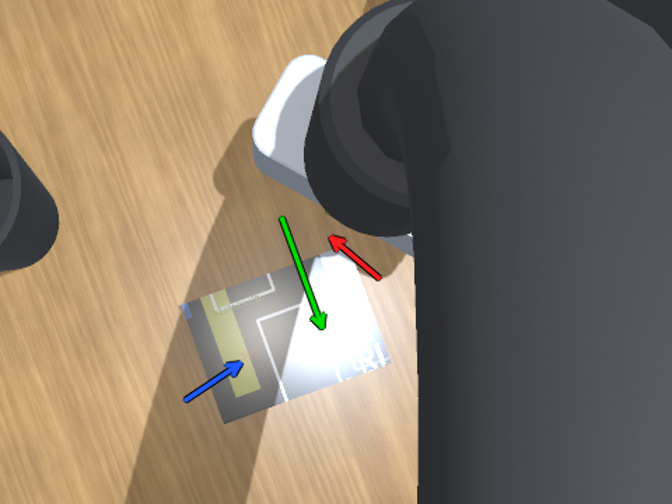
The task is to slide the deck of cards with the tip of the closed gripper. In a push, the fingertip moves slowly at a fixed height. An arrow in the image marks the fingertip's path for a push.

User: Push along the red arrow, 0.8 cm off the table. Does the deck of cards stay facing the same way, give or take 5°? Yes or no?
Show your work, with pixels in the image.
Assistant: The push goes from (378, 277) to (331, 238).
In the image, it goes mostly left.
The center of mass is at (285, 333).
The push's line passes above the center of mass.
Pushing left, above the center of mass, turns it counterclockwise.
Answer: No
